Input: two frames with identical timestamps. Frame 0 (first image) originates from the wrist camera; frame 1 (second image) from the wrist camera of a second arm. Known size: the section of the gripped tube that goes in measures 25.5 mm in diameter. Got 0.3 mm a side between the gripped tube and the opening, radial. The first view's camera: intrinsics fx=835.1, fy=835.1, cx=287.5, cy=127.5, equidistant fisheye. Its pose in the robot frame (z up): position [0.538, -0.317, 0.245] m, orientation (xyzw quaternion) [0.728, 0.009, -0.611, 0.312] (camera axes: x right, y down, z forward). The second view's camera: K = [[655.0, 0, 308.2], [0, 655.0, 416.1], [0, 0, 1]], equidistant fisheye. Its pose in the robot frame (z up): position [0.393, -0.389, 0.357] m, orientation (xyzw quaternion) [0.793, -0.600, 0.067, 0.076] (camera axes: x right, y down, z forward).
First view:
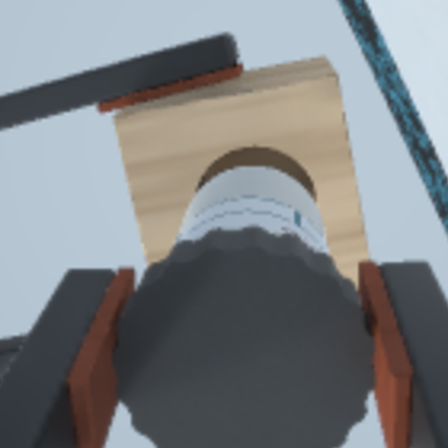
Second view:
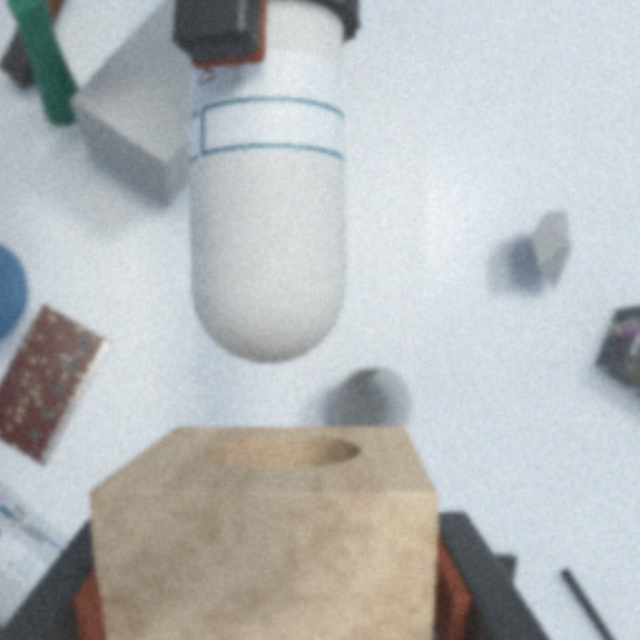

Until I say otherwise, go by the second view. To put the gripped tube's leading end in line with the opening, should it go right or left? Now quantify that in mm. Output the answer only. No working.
2.0 mm right

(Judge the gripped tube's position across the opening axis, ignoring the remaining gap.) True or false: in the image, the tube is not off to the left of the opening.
False
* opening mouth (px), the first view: (255, 207)
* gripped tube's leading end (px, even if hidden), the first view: (254, 217)
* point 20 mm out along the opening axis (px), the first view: (253, 235)
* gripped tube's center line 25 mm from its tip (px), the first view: (251, 259)
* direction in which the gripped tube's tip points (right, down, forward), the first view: [-0.02, -0.18, 0.98]
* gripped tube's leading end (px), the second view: (269, 362)
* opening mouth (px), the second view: (283, 450)
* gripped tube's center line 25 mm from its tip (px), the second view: (267, 211)
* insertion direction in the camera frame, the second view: [0.01, 0.99, 0.17]
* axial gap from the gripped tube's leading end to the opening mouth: 14.7 mm
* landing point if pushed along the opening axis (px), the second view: (271, 449)
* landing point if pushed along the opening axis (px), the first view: (255, 197)

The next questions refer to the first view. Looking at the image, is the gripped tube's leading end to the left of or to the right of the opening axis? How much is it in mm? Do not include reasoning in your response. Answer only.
0.2 mm left
